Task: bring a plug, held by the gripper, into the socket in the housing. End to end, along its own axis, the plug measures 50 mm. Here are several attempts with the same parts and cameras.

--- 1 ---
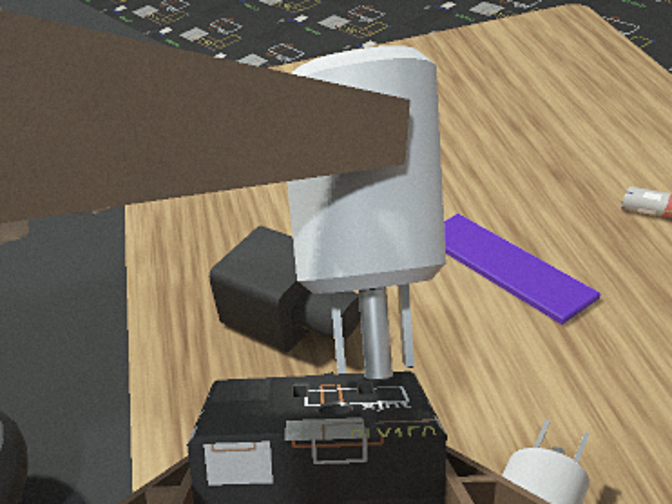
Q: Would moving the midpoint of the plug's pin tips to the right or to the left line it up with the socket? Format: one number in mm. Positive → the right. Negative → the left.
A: -8.1

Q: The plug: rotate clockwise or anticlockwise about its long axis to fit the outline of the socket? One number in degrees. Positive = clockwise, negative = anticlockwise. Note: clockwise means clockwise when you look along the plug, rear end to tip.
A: -1

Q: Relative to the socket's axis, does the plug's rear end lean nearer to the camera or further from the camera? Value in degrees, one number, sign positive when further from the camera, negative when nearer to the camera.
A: +8
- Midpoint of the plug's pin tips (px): [376, 373]
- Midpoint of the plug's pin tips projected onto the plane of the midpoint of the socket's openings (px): [376, 395]
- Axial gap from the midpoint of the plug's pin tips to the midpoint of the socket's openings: 4.3 mm

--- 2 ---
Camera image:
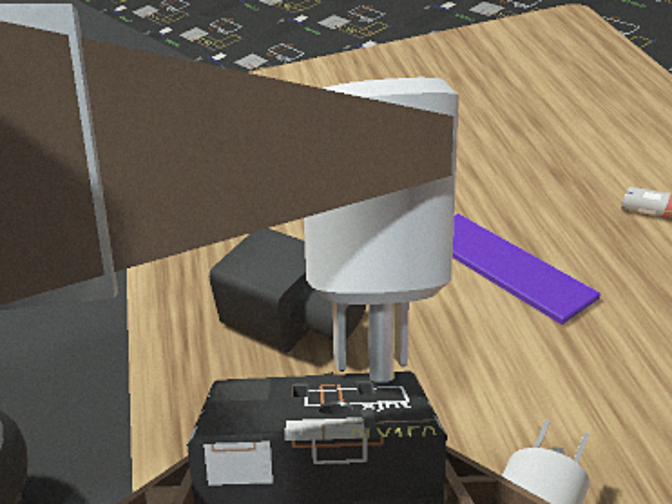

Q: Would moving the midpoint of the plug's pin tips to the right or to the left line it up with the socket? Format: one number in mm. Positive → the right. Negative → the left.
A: -8.1

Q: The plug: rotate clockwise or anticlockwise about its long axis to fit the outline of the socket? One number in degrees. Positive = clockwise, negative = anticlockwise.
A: +6

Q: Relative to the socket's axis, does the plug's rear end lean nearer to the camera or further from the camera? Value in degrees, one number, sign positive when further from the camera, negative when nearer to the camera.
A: +1

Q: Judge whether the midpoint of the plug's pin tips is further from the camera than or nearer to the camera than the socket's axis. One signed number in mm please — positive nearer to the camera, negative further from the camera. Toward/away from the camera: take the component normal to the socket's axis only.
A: -10.3
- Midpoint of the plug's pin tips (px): [375, 372]
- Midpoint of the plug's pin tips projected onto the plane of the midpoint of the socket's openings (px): [375, 379]
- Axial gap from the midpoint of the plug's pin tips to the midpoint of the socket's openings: 1.5 mm

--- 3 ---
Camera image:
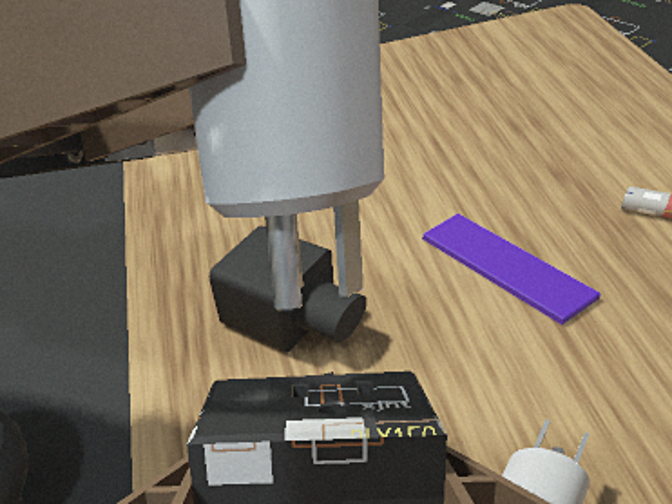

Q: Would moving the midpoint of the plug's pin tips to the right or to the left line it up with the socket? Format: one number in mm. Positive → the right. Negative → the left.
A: +4.4

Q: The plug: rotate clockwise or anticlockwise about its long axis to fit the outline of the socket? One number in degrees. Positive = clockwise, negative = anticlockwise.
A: -31

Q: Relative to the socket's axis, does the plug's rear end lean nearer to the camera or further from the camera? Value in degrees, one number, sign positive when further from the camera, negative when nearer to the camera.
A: -3

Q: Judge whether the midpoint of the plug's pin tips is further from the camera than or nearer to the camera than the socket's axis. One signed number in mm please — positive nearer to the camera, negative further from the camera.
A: +0.8
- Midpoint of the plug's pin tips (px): [306, 299]
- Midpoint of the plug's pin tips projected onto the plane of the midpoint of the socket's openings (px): [310, 399]
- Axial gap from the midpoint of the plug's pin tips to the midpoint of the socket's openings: 18.7 mm

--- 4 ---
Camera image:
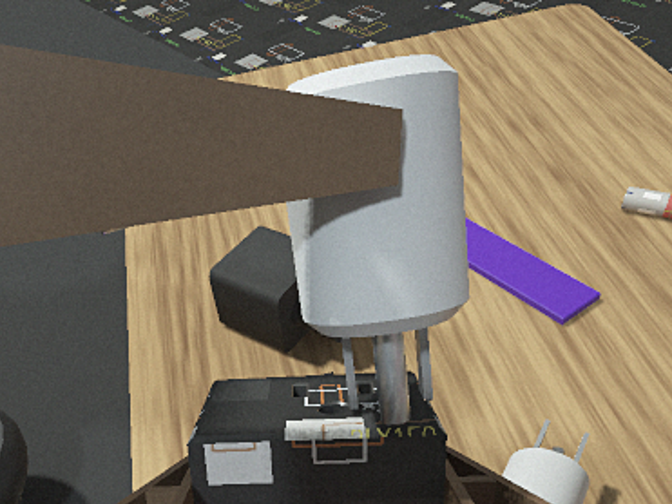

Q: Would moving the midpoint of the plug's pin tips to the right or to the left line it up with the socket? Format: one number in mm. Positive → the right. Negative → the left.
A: -10.4

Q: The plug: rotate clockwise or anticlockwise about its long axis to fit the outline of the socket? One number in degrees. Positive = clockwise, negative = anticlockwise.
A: -2

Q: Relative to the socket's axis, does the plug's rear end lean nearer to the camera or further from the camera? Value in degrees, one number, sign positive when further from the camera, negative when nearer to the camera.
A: +1

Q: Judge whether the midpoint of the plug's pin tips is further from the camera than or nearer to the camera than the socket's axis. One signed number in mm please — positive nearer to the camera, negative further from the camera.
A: +11.3
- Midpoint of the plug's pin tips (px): [392, 410]
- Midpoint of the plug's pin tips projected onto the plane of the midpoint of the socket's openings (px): [392, 418]
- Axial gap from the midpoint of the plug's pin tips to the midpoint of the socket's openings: 1.5 mm

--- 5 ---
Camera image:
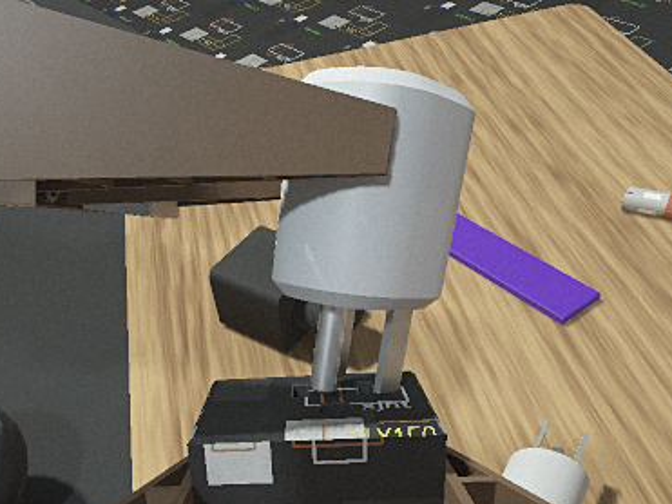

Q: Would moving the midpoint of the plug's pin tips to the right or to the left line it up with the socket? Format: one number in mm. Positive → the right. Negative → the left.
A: -1.7

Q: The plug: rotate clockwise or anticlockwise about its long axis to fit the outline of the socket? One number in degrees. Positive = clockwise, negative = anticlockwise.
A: -41

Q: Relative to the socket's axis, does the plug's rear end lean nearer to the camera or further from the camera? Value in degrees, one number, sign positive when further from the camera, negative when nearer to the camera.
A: +5

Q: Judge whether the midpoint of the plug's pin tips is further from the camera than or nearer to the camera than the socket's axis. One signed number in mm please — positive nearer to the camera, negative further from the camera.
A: +0.2
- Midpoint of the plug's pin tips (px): [342, 387]
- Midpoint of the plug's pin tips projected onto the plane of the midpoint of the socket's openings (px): [342, 397]
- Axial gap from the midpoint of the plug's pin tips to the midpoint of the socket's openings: 2.0 mm
